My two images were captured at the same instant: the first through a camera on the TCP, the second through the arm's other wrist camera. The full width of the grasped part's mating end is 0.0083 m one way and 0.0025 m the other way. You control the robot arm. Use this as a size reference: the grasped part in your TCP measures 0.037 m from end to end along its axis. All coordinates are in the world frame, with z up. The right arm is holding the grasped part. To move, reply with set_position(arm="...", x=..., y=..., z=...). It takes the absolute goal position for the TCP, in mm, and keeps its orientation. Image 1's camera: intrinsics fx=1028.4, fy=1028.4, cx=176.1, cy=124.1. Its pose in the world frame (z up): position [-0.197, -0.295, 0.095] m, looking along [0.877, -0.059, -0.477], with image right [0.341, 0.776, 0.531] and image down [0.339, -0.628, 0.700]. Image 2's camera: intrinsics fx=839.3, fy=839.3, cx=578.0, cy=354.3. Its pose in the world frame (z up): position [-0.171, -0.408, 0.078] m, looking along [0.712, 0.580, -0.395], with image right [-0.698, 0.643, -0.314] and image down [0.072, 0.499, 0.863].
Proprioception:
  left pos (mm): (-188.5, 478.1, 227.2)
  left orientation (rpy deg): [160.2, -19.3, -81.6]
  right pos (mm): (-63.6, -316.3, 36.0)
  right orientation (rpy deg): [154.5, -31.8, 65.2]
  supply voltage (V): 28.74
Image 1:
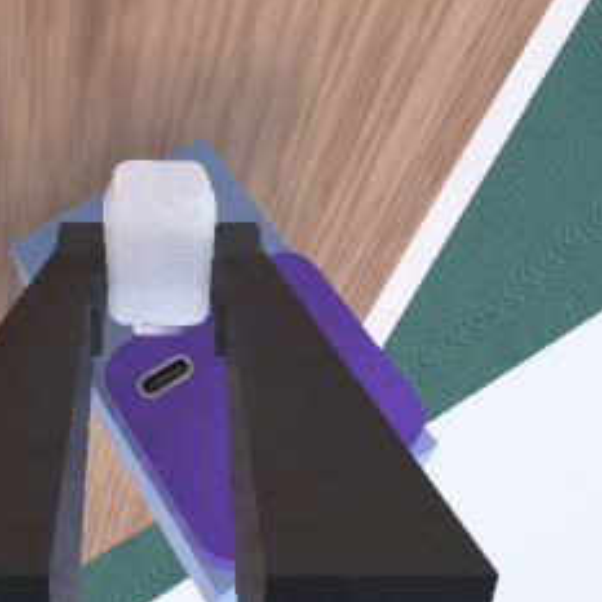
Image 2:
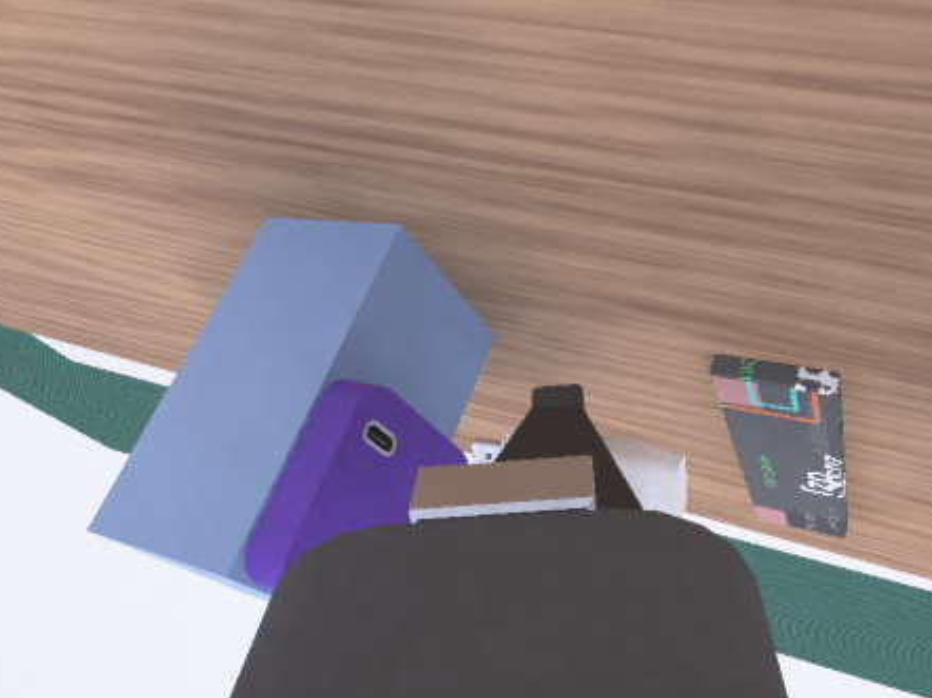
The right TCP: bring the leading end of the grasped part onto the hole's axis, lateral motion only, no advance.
set_position(arm="right", x=-63.6, y=-316.4, z=36.0)
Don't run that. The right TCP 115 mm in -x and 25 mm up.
set_position(arm="right", x=-178.6, y=-316.3, z=61.0)
